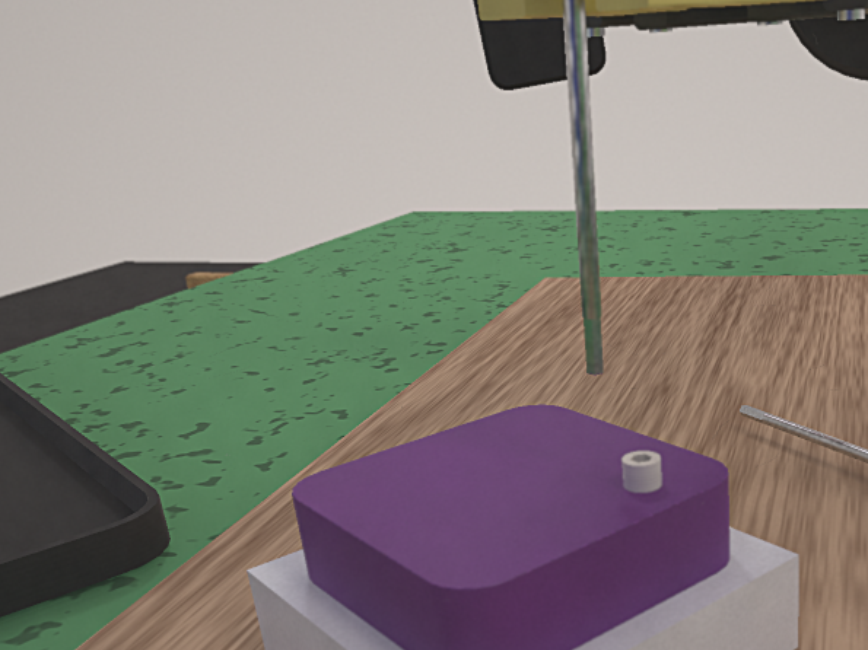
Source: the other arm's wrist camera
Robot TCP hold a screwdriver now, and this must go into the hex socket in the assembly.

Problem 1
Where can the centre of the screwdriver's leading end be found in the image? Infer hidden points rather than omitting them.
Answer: (595, 372)

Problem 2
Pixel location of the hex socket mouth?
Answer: (641, 458)

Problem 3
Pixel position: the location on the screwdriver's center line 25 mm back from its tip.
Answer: (586, 226)

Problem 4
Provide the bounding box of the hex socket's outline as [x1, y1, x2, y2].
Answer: [630, 454, 651, 462]

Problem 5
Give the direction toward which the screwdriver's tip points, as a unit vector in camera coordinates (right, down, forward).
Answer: [0.04, 0.90, 0.43]

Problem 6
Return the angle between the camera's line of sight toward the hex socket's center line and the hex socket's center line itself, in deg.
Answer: 67

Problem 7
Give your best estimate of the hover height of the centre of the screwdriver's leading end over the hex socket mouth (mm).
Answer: 13.6

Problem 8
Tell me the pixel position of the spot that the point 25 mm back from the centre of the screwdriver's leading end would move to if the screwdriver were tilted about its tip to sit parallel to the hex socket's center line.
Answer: (584, 225)

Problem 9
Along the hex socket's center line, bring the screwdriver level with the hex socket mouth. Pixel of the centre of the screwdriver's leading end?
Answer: (600, 445)

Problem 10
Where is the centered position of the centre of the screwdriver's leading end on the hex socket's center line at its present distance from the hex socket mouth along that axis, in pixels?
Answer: (636, 382)

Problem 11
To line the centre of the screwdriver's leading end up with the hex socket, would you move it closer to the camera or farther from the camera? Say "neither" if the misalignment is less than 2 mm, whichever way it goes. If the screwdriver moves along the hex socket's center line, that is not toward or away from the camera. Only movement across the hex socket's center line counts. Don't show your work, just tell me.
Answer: closer

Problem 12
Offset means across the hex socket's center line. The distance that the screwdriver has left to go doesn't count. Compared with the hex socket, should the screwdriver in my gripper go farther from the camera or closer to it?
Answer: It should go closer to the camera.

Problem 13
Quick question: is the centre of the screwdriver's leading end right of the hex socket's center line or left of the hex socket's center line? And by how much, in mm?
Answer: 6.8 mm left

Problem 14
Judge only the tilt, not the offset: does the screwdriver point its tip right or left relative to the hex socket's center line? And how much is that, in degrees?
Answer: 1° left

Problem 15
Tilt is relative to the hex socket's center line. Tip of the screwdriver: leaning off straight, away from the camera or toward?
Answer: Away

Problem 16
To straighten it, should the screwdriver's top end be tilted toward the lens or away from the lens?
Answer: Away from the lens, 3 degrees.

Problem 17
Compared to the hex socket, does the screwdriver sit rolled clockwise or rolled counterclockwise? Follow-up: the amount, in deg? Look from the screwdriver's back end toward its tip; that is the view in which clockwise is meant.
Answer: Unclear from this view: probably between 13° counterclockwise and 49° counterclockwise. I'd look again from closer, or from another side.
